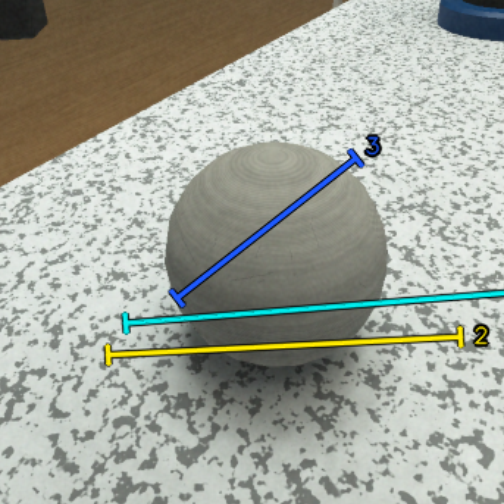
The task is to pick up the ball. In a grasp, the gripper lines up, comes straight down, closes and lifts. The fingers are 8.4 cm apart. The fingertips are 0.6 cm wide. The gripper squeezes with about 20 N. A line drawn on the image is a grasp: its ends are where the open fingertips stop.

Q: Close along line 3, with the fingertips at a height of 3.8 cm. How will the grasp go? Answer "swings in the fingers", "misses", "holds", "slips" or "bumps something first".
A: holds
